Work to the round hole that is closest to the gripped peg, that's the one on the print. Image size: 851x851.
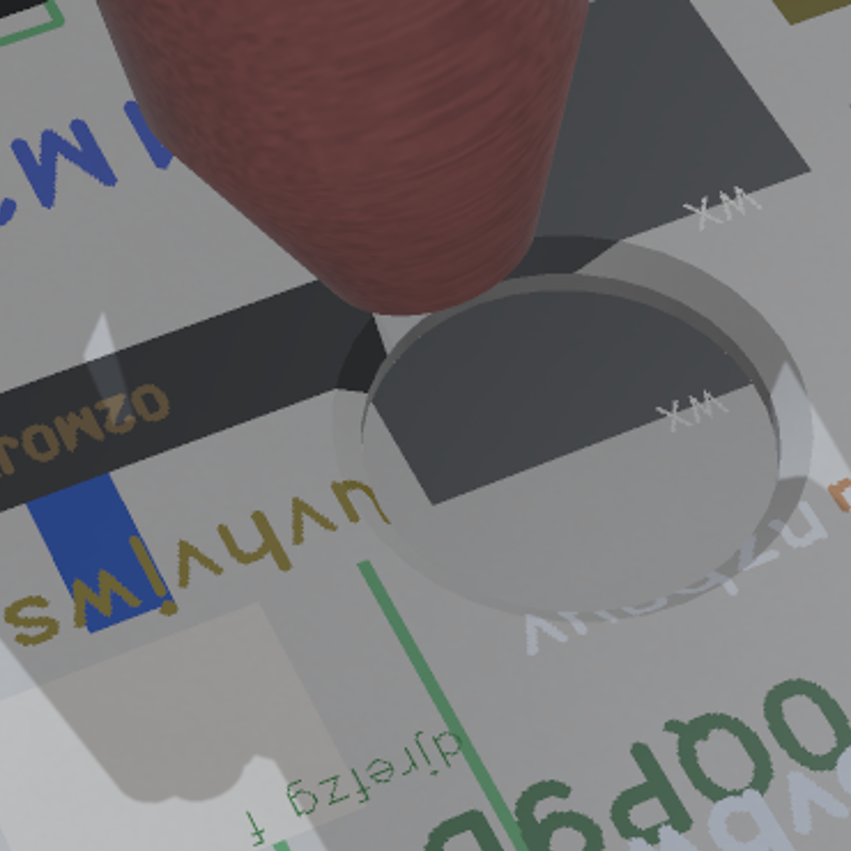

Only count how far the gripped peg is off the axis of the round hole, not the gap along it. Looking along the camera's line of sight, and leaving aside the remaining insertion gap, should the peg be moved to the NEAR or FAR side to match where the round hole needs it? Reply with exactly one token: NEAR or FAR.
NEAR
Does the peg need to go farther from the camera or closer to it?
Closer to the camera, by 2.4 mm.
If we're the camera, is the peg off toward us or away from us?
away from us
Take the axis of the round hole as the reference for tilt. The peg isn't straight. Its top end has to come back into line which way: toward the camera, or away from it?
toward
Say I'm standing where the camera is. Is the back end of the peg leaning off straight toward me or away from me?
Away
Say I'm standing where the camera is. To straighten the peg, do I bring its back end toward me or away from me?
Toward
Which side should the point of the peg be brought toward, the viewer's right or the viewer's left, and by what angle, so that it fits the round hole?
The viewer's left, 15°
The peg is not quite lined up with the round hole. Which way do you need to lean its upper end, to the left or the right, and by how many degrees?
To the right, 15°
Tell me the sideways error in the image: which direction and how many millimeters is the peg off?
Left, 10.3 mm
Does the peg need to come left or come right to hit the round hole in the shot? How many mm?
Right, 10.3 mm
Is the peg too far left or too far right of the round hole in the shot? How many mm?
Left, 10.3 mm
